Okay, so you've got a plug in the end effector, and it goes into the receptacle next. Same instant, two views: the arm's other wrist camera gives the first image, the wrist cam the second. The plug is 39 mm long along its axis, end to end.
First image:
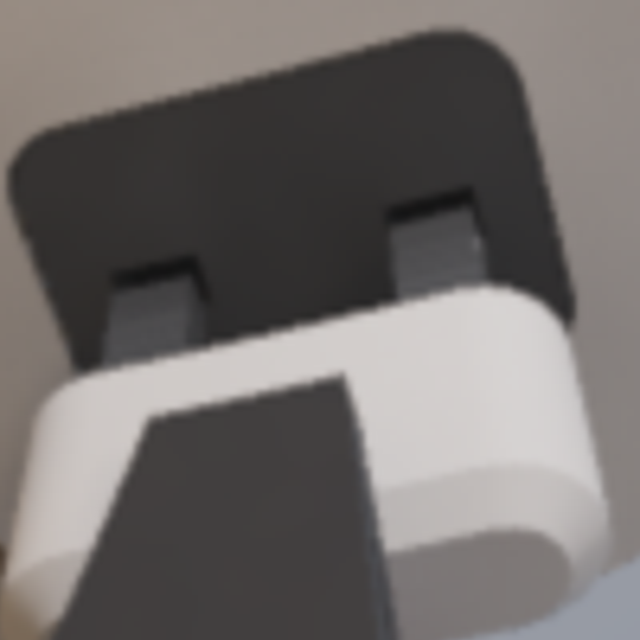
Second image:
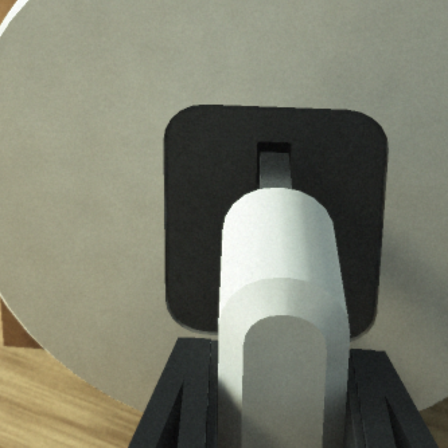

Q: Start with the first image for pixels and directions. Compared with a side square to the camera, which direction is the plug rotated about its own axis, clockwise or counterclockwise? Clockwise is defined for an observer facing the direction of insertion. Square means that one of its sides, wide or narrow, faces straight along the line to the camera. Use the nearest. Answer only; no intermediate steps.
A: counterclockwise
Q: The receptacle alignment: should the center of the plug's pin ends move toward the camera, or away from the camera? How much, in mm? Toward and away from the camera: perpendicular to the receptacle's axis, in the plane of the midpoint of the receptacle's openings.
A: 0.0 mm
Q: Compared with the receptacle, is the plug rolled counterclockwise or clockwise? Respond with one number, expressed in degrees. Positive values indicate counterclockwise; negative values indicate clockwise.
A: 0
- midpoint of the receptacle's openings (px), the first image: (296, 256)
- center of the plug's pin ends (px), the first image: (296, 270)
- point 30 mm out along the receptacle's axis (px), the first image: (296, 506)
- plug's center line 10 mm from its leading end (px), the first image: (297, 345)
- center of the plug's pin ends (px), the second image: (272, 235)
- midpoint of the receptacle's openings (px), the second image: (271, 228)
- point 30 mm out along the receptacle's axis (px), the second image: (276, 370)
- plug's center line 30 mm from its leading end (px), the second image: (278, 381)
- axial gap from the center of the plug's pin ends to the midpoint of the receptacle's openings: 1.9 mm
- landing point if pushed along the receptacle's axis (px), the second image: (271, 228)
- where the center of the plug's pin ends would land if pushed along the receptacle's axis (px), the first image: (296, 256)
